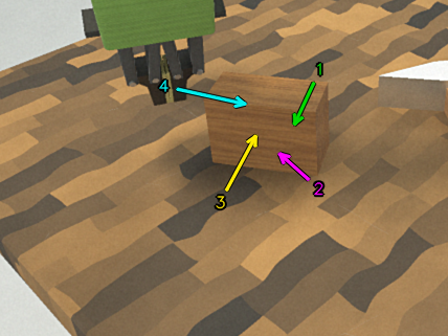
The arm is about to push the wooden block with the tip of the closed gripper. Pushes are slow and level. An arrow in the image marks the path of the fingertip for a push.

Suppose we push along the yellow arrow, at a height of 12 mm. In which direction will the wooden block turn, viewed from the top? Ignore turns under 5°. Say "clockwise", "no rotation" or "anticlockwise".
clockwise
